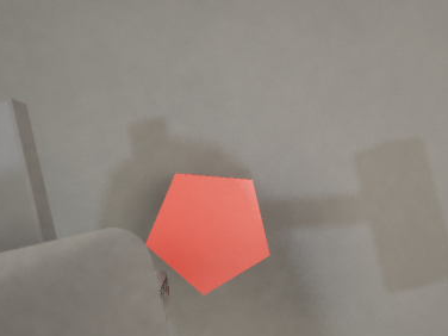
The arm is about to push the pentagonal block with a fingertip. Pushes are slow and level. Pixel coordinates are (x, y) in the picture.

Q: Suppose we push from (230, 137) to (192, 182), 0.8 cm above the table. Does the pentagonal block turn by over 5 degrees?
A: Yes
